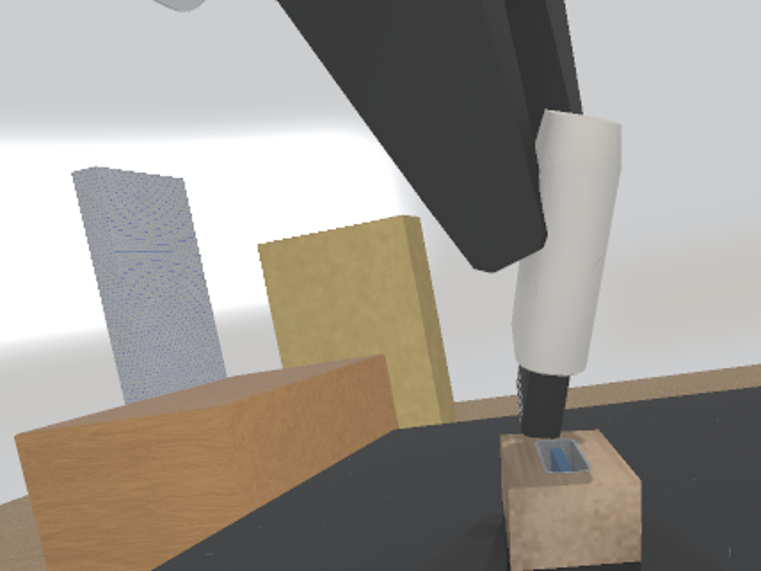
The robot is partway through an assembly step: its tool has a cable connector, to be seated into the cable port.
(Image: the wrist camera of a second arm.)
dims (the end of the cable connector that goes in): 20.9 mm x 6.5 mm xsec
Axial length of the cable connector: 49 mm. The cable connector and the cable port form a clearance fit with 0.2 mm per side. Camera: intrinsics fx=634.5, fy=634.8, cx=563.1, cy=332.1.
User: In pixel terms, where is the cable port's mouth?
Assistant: (560, 454)
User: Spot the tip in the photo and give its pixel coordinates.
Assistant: (536, 408)
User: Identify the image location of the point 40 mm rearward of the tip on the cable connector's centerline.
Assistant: (571, 179)
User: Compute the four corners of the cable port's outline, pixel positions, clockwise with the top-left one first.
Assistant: (536, 441), (571, 439), (590, 470), (548, 473)
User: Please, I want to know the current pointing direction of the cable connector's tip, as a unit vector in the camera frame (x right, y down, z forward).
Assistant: [-0.15, 0.93, 0.35]
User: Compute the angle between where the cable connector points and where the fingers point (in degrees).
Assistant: 41°
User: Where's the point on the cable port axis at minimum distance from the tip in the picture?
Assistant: (560, 405)
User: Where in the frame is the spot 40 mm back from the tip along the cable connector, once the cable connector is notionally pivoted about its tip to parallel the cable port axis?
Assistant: (531, 177)
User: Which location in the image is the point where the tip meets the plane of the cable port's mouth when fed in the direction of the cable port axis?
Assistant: (537, 458)
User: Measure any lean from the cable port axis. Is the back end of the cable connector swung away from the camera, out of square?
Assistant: No
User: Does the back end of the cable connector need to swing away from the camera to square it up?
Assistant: Yes
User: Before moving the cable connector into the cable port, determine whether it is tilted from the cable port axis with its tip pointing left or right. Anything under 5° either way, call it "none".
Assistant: Left
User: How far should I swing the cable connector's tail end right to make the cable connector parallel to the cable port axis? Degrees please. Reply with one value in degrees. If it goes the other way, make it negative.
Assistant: -9
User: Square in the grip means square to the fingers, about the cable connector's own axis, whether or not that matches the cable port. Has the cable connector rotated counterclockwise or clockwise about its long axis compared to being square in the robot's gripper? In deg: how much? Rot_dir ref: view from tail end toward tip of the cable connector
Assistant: Counterclockwise, 29°
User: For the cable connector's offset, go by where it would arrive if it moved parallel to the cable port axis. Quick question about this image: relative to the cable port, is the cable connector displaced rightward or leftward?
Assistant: It's displaced leftward.
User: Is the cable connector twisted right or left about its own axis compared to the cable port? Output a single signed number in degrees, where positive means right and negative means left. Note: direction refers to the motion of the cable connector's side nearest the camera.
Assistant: 0
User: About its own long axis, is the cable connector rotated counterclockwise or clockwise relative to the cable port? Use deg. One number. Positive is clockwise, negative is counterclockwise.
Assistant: 0
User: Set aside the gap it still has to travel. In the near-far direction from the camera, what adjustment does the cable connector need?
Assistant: Move it farther from the camera.
